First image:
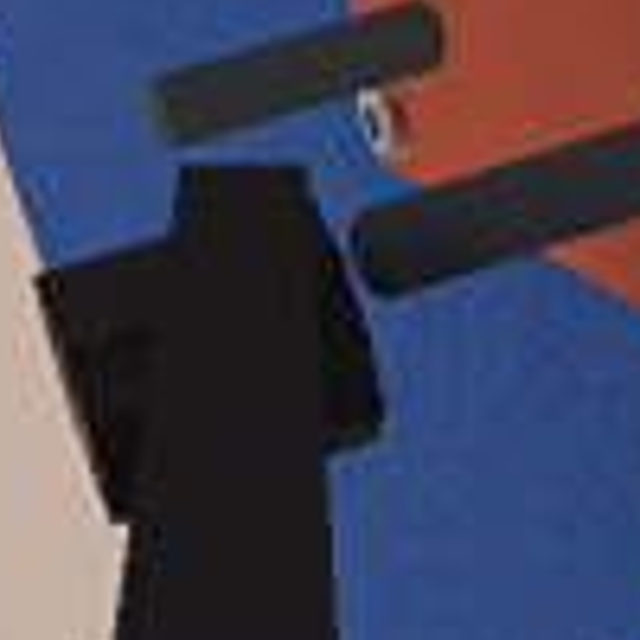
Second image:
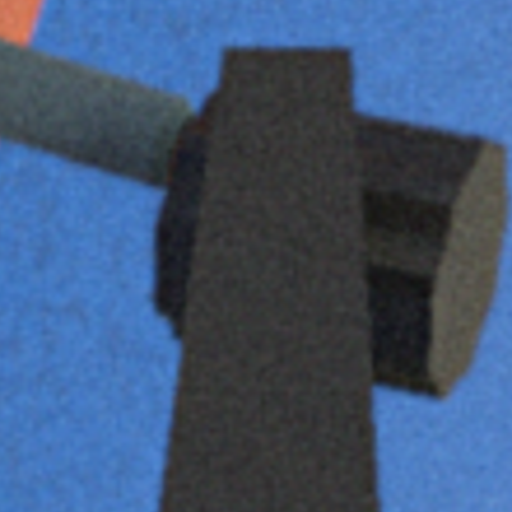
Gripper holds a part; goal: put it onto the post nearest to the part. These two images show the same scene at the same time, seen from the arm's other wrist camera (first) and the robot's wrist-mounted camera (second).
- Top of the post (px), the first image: (361, 258)
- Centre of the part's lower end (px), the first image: (343, 312)
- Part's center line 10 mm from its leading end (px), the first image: (166, 369)
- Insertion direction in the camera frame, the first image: [0.92, -0.30, 0.24]
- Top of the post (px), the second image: (183, 147)
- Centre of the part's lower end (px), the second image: (199, 211)
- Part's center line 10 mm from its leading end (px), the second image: (375, 248)
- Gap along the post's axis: 2.6 mm
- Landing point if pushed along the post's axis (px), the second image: (156, 197)
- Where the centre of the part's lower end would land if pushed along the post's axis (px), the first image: (387, 298)
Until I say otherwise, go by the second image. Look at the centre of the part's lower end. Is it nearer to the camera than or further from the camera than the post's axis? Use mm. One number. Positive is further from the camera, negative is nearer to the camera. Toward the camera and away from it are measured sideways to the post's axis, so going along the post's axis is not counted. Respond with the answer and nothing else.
-1.7
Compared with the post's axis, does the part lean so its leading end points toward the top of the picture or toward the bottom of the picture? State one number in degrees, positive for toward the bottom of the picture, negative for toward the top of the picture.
6
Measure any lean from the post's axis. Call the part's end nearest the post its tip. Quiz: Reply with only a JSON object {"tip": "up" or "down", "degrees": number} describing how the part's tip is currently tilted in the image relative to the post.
{"tip": "down", "degrees": 6}
